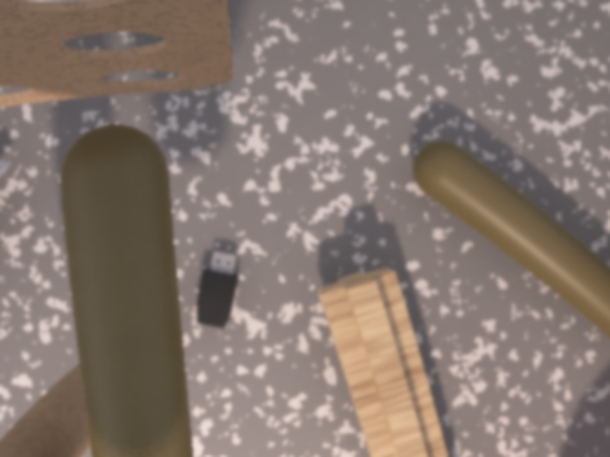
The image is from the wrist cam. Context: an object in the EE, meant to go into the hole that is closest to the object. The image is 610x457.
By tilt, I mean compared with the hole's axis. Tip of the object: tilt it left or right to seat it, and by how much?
Right by 3°
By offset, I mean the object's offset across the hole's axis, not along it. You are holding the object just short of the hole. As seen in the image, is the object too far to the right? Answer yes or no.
No
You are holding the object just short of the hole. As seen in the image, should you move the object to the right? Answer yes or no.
Yes
